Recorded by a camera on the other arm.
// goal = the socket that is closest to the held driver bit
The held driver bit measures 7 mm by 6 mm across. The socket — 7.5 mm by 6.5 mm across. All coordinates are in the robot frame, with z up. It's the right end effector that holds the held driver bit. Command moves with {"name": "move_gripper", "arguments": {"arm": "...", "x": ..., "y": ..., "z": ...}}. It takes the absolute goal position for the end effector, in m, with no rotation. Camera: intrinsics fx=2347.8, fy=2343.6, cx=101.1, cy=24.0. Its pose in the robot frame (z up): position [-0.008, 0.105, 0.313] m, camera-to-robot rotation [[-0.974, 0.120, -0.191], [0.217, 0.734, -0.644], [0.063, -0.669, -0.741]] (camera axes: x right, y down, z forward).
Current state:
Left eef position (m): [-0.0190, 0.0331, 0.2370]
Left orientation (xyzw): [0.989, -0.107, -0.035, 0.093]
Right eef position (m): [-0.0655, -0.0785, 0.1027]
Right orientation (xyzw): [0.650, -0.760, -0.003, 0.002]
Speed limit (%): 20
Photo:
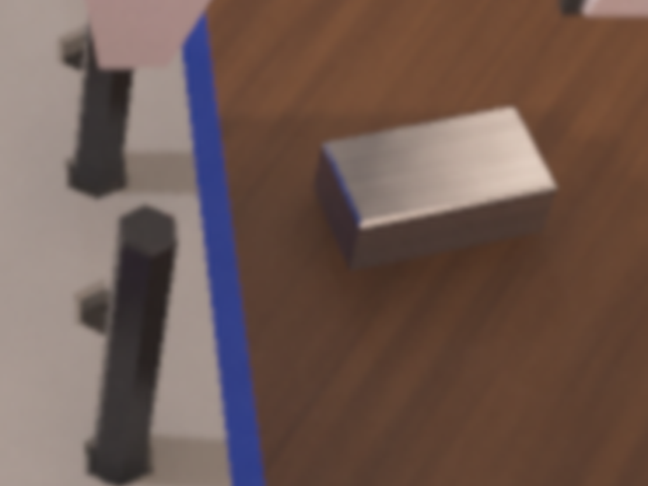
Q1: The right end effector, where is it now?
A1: [-0.0655, -0.0785, 0.1027]

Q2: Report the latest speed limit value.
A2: 20%

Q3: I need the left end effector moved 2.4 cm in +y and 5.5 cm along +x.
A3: {"name": "move_gripper", "arguments": {"arm": "left", "x": 0.0360, "y": 0.0571, "z": 0.2370}}

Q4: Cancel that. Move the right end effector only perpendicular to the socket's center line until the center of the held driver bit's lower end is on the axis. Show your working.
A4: Now at [-0.0655, -0.0785, 0.1027]
Move by [0.0001, 0.0002, 0.0000]
x: -0.0655 + 0.0001 = -0.0654
y: -0.0785 + 0.0002 = -0.0783
z: 0.1027 + 0.0000 = 0.1027
=> {"name": "move_gripper", "arguments": {"arm": "right", "x": -0.0654, "y": -0.0783, "z": 0.1027}}
